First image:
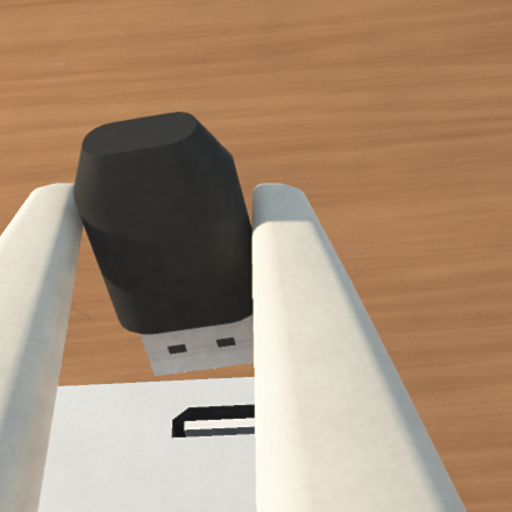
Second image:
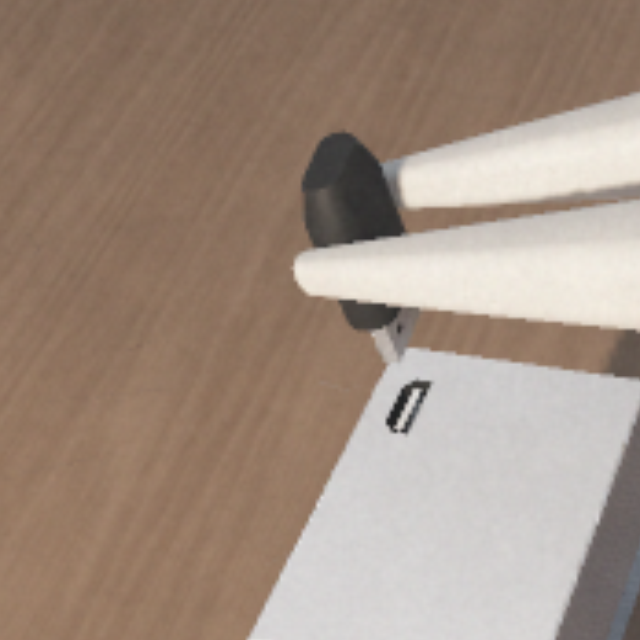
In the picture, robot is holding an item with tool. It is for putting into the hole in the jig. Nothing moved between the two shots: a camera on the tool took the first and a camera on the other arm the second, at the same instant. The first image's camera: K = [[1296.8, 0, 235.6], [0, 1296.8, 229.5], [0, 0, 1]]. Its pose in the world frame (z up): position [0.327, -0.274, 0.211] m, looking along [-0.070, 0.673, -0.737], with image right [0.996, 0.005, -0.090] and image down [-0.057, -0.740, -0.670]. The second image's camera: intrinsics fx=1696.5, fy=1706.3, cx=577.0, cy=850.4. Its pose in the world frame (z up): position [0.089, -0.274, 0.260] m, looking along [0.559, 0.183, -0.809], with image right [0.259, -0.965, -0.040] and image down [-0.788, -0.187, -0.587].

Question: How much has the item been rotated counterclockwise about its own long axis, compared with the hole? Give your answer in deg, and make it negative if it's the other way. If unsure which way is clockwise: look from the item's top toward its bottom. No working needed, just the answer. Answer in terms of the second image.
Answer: 0

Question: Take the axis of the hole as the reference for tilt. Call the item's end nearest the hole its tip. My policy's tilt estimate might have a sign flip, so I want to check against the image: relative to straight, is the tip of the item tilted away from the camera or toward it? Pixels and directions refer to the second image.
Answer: The tip is tilted away from the camera.

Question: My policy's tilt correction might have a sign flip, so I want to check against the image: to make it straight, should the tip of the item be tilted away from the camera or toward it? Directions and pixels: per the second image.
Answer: The tip should be tilted toward the camera.

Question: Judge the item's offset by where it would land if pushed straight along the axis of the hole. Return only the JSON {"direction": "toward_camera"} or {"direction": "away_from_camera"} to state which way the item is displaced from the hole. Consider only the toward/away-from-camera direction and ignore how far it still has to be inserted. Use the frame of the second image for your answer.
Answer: {"direction": "toward_camera"}

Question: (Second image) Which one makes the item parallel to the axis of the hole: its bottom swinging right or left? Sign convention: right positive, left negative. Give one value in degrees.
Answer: -12

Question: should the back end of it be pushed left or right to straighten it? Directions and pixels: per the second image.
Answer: right
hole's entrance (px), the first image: [224, 420]
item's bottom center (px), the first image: [210, 357]
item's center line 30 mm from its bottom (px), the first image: [150, 168]
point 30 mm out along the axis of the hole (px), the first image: [200, 278]
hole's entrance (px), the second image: [407, 405]
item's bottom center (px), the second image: [400, 334]
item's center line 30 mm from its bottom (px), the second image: [339, 187]
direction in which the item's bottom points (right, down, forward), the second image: [0.23, 0.50, 0.83]
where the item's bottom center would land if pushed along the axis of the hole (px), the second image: [411, 407]
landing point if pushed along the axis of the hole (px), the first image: [222, 426]

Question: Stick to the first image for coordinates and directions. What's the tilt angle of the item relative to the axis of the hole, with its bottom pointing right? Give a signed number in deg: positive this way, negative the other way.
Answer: 6

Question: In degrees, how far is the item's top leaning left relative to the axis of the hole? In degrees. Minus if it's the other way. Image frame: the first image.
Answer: 6
